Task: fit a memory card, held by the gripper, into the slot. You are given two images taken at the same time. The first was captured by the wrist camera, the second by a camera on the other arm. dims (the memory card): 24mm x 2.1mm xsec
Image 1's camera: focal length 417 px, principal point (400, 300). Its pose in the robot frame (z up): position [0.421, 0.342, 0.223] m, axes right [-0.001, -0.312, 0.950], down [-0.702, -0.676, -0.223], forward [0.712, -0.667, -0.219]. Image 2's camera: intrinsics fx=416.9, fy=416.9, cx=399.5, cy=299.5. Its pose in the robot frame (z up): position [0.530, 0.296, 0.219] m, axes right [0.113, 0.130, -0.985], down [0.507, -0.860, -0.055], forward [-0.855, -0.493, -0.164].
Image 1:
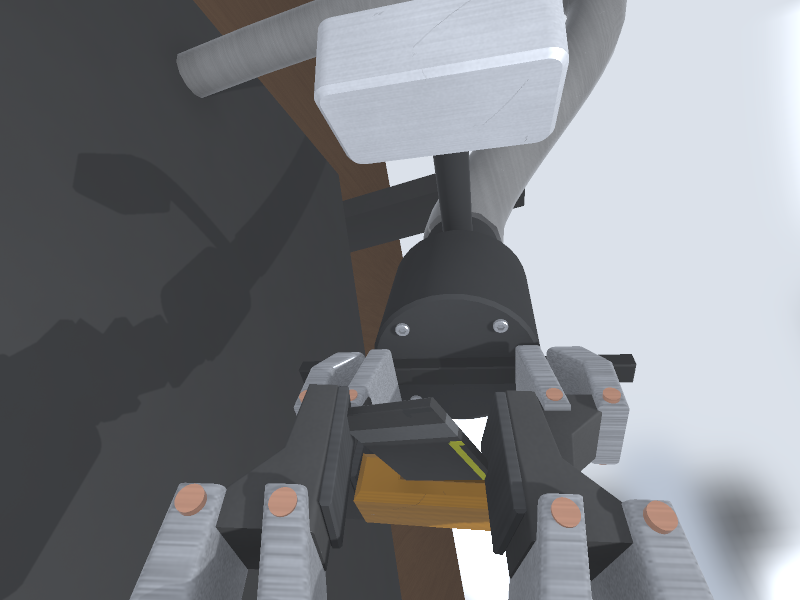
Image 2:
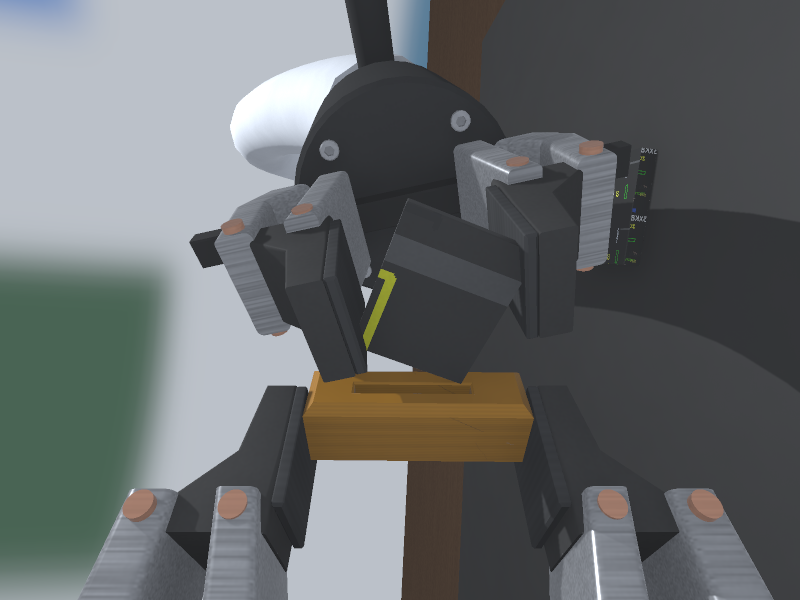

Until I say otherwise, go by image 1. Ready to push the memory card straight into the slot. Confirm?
Not yet. Tilt the memory card's back end 20° right and 4° towards the camera, pivoting on its leading end. Twist it 6° counterclockwise, as seen from its back end. Move the memory card 1 mm left and 3 mm away from the camera. Then push it straight in.
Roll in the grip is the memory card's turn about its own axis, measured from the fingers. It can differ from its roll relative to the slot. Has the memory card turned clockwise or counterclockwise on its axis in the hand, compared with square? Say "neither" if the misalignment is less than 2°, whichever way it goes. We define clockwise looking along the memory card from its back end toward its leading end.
Clockwise
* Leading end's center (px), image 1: (449, 476)
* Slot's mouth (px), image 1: (447, 475)
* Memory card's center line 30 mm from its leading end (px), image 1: (383, 412)
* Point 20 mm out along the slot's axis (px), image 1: (437, 434)
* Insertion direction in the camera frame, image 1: [0.18, 0.74, 0.65]
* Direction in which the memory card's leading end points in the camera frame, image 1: [0.51, 0.66, 0.56]
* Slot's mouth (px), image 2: (412, 387)
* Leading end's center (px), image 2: (406, 362)
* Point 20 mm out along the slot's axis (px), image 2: (414, 309)
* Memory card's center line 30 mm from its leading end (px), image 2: (469, 235)
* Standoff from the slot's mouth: 5 mm
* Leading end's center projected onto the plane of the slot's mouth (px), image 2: (406, 379)
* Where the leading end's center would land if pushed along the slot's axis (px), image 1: (451, 485)
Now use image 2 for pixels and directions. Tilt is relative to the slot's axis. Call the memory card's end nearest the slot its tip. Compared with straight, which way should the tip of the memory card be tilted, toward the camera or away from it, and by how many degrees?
Away from the camera, 2°
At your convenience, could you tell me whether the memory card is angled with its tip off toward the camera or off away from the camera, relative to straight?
Toward
